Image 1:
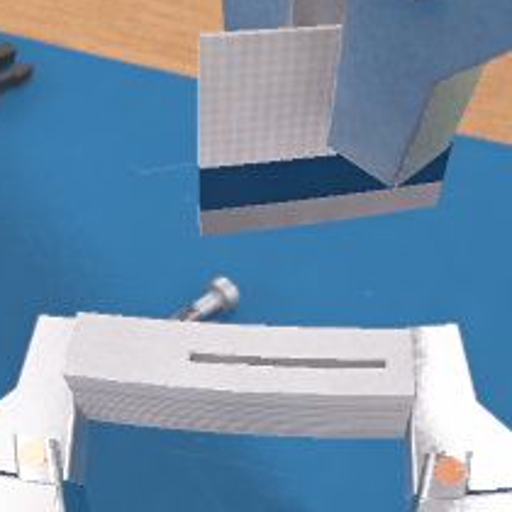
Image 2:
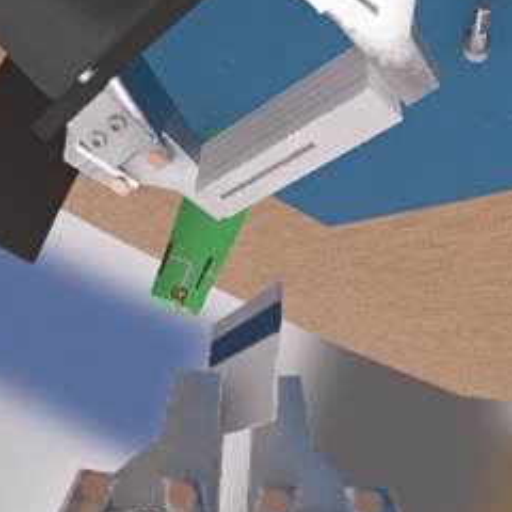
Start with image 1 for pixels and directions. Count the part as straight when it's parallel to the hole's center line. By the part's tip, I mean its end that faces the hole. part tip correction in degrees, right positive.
5.0
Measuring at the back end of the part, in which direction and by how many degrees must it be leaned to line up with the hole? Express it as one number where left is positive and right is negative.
+5.0°
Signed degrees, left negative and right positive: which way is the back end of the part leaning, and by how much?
+5.0°
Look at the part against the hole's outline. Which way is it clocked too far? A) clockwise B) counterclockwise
B
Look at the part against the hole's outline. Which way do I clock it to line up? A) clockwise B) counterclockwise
A
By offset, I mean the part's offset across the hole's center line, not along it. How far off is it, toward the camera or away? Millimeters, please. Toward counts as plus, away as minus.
-1.4 mm
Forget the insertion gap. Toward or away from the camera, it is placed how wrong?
Too far away from the camera
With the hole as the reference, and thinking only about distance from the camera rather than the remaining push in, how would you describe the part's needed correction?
Closer to the camera
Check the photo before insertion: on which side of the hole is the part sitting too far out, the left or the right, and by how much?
The right, 4.8 mm
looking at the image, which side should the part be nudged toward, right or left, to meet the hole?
left
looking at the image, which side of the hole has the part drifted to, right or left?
right
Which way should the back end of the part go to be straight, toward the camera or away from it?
Toward the camera, by 4.7°.
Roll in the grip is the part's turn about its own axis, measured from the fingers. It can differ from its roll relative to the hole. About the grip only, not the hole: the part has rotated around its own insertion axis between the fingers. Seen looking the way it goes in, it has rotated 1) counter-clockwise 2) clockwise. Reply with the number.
2
